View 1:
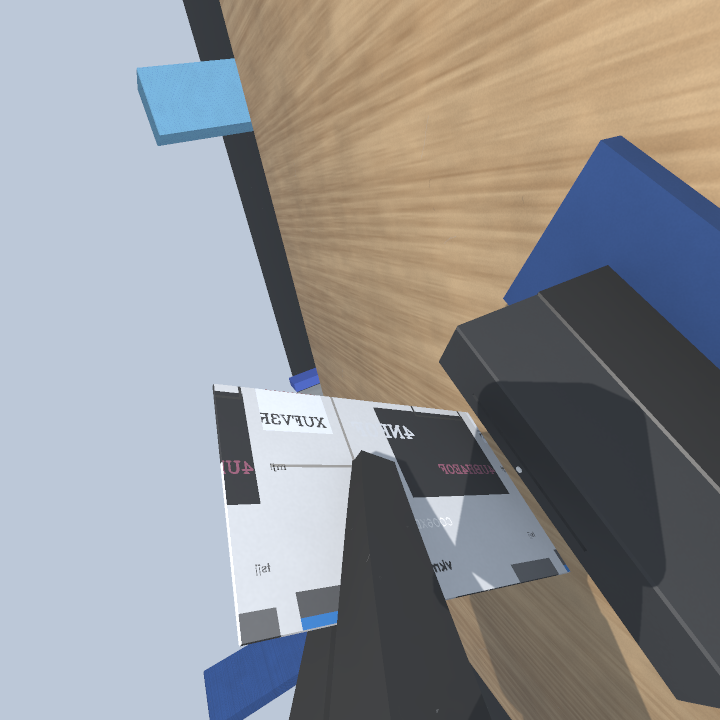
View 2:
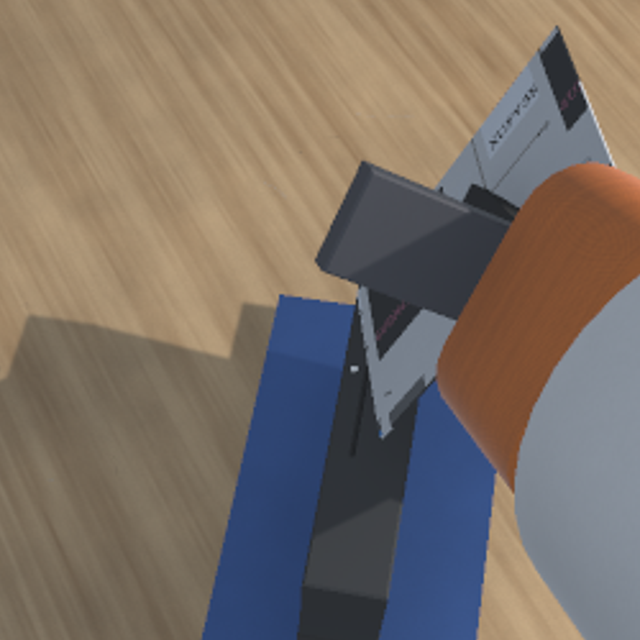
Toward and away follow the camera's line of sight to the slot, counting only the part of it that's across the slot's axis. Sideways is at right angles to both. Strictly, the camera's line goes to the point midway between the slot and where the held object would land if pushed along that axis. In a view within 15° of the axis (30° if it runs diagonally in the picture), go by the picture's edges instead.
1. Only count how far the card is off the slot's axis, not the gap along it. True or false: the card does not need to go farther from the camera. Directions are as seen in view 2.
False
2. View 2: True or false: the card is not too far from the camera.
True
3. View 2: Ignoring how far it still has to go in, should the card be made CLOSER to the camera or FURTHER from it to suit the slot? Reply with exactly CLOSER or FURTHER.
FURTHER
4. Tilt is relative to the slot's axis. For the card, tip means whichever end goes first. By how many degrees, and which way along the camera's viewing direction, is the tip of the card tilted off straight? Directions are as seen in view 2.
17° toward the camera
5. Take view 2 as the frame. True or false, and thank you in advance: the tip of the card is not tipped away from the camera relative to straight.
True
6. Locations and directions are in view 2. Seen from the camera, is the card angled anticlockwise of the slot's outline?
Yes
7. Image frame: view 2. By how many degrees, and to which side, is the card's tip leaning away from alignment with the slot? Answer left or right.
26 degrees, left
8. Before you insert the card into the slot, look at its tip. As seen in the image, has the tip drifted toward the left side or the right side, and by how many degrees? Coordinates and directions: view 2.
The left side, 26 degrees
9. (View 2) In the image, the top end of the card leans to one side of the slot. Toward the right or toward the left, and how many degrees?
Toward the right, 26°
